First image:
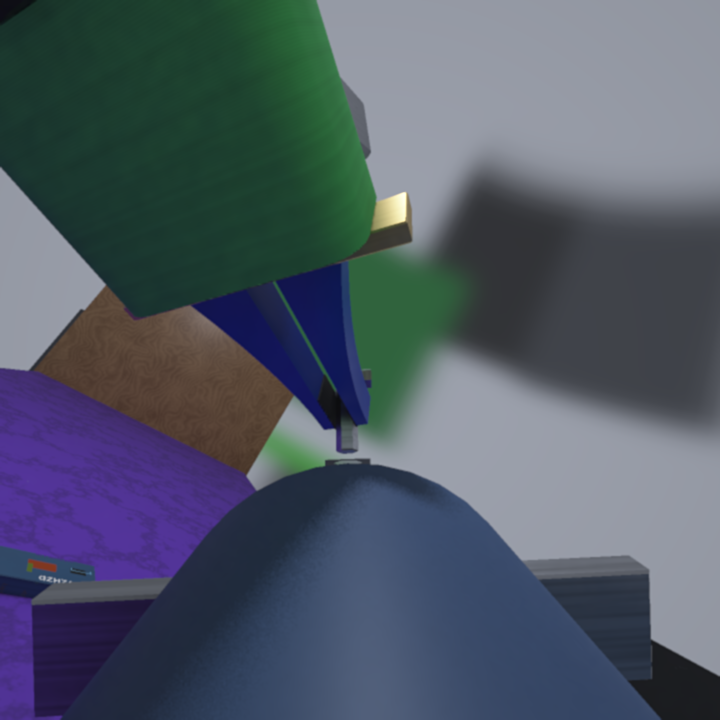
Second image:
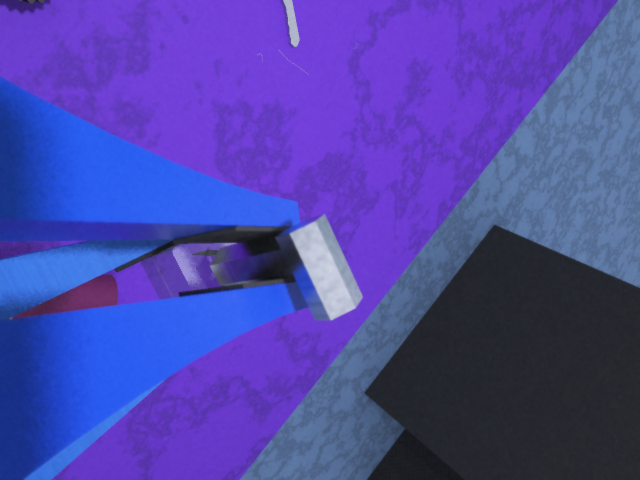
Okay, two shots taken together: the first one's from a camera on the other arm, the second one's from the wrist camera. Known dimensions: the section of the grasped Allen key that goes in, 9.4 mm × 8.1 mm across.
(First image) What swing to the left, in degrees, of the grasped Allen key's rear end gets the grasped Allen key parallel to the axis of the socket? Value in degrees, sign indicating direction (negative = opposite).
0
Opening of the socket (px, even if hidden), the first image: (347, 462)
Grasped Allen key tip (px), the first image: (347, 452)
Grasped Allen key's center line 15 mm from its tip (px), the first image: (346, 417)
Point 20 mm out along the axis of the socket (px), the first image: (346, 415)
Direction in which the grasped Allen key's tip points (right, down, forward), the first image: [0.04, 0.90, -0.43]
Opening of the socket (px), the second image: (219, 269)
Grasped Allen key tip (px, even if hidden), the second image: (228, 267)
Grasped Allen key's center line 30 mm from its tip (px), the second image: (302, 251)
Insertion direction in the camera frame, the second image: [-0.57, 0.13, 0.81]
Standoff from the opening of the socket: 4.4 mm
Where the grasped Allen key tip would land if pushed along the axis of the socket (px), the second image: (220, 268)
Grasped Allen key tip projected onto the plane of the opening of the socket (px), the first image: (347, 462)
